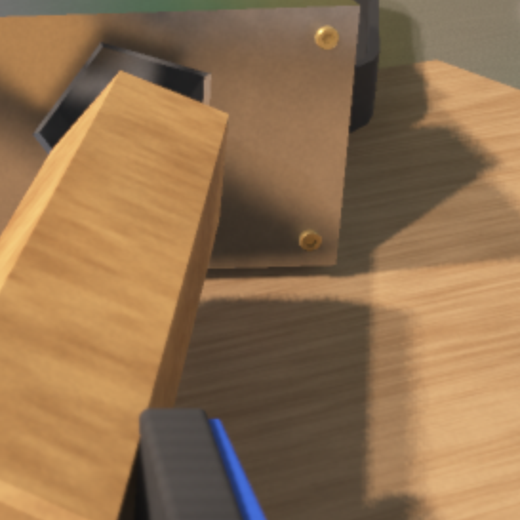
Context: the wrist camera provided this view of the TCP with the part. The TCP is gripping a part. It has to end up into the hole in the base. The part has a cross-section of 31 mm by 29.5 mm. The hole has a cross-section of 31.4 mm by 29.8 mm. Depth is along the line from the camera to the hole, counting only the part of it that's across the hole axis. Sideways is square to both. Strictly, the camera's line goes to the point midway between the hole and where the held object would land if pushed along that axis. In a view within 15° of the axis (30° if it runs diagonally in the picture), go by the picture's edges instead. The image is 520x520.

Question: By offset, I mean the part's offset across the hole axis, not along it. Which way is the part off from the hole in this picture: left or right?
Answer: right
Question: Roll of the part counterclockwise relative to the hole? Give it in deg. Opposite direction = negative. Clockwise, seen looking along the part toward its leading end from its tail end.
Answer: -2
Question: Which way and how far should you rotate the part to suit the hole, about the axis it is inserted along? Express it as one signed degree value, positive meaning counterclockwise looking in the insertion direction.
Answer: +2°
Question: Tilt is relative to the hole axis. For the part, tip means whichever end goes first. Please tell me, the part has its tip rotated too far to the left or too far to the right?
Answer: Too far to the right.
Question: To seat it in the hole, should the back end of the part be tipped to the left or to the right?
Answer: right
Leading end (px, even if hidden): (146, 157)
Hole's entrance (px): (129, 131)
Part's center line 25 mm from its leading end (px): (122, 216)
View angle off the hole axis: 20 deg
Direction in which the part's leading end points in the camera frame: [0.28, -0.41, 0.87]
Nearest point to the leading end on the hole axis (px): (141, 161)
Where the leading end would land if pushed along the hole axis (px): (134, 128)
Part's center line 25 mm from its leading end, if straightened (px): (169, 213)
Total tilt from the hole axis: 16 deg
